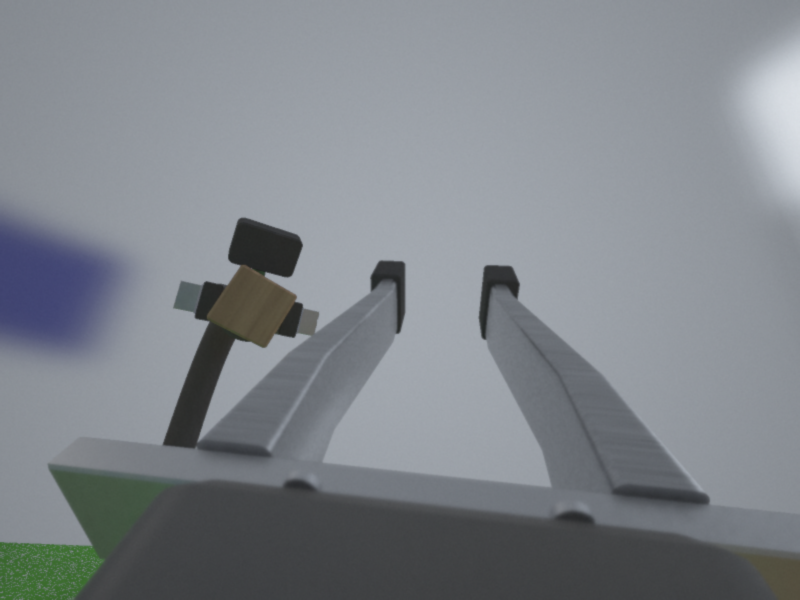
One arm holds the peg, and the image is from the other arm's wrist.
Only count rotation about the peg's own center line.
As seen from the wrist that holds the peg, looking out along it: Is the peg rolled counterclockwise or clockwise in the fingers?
Counterclockwise
